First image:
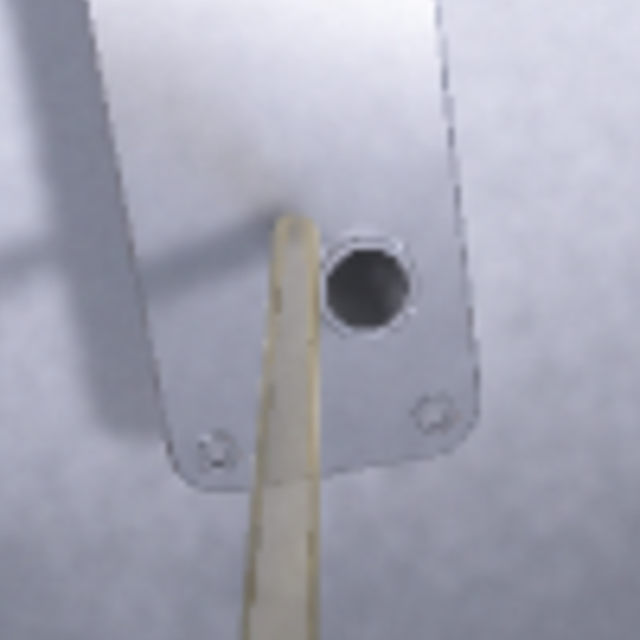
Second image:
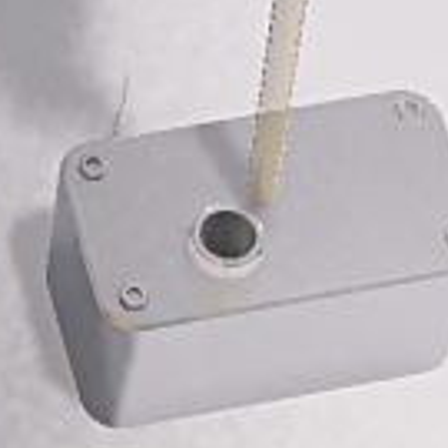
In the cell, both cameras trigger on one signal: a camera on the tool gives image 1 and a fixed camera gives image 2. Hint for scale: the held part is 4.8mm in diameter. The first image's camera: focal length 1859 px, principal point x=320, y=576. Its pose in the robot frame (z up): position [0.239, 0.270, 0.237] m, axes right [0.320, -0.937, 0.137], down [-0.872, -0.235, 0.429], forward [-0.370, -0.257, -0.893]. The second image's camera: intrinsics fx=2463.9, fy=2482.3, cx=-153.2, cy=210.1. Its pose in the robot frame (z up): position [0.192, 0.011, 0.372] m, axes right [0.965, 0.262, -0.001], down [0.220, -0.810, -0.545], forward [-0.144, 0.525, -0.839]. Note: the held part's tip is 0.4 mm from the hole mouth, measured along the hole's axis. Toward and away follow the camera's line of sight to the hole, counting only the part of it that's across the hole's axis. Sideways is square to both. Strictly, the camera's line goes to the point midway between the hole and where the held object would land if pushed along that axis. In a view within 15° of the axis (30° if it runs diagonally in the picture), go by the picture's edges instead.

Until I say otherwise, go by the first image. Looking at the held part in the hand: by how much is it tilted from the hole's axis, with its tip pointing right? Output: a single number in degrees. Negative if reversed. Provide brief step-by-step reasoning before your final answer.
Tip at x=296, y=235
50 mm back along its center line: x=288, y=415
If it were straight, that would be at x=376, y=405
The difference has a component of 82.2 px left
At about 12.79 px/mm, that's 82.2 / 12.79 = 6.4 mm
Its tail end leans asin(6.4 / 50) = 7° that way, so its tip points right
=> 7
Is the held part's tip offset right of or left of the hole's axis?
left
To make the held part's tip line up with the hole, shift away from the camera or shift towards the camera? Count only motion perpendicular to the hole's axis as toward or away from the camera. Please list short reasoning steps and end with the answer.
The first image: tip at x=296, y=235, hole at x=367, y=289
The second image: tip at x=260, y=190, hole at x=228, y=234
Let g be the gap along the axis, d the offset away from the first image's camera, and s the offset to the right in the first image
s ≈ -4.0 mm
In the first image it looks -8.3 mm out along the axis: 0.33 g + 0.94 d + 0.03 s = -8.3
In the second image it looks 7.8 mm out along the axis: 0.55 g - 0.6 d - 0.58 s = 7.8
Solving: g = 0.3 mm, d = -8.8 mm
=> away
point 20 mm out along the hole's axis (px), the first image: x=400, y=351
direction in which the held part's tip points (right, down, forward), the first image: [0.00, -0.44, 0.90]
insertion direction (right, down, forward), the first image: [-0.14, -0.43, 0.89]
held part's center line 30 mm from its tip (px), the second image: x=281, y=53
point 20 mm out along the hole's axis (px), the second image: x=245, y=161
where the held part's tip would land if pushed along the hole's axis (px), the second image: x=259, y=191
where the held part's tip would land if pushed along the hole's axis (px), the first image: x=295, y=234
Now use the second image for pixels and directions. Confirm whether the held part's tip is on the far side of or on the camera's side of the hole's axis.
far side
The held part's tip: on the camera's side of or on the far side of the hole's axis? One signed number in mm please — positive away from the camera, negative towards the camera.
9.1
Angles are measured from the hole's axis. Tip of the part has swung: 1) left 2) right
2
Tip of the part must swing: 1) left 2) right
1
